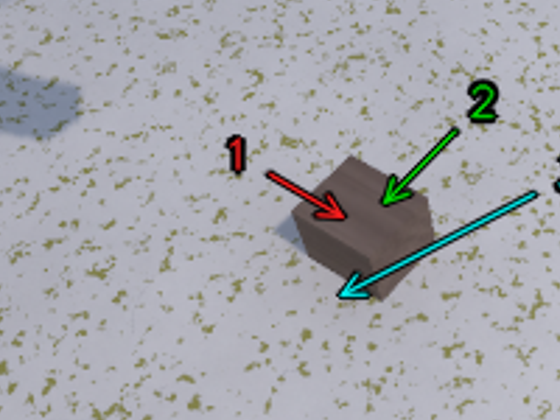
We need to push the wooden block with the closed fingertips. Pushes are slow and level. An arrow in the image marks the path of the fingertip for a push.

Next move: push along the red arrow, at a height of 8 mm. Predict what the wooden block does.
It slides along with almost no turn.
